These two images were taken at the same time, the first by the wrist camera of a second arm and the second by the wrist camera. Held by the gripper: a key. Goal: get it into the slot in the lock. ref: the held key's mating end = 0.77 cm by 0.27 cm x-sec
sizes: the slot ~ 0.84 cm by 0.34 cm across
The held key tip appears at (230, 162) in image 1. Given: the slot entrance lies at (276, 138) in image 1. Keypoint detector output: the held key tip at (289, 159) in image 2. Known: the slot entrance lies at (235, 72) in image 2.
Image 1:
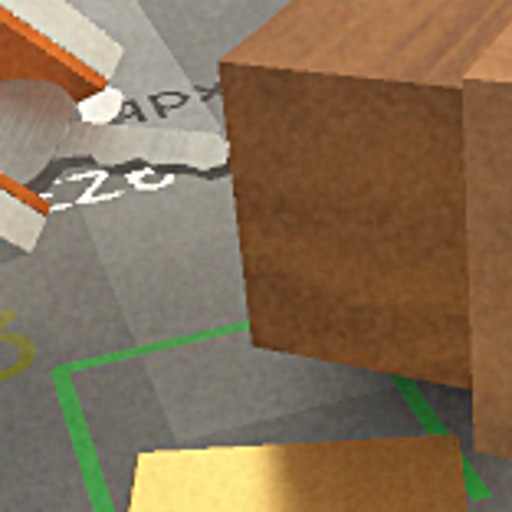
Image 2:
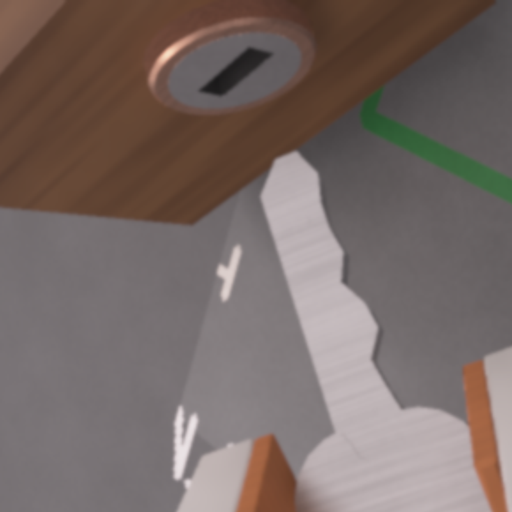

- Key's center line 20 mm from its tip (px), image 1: (113, 150)
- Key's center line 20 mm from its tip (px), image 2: (348, 341)
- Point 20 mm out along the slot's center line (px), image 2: (289, 260)
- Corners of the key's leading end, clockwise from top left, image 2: (275, 159), (296, 151), (303, 159), (283, 167)
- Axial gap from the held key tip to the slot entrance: 8 mm
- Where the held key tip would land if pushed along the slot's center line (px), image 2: (268, 85)
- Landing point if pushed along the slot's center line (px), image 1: (282, 169)
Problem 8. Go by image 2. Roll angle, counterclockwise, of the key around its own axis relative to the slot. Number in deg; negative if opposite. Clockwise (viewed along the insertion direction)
-30
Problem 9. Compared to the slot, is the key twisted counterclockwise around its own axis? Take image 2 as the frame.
No
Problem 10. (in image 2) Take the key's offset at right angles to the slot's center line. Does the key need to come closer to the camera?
Yes.
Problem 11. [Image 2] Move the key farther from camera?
No
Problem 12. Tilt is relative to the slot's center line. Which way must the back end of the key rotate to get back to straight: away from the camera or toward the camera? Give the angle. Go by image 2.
Toward the camera, 2°
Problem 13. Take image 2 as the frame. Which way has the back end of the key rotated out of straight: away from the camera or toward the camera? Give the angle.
Away from the camera, 2°
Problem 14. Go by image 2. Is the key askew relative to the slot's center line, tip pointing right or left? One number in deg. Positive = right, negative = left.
-2
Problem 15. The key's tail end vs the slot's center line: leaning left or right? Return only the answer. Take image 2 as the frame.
Right
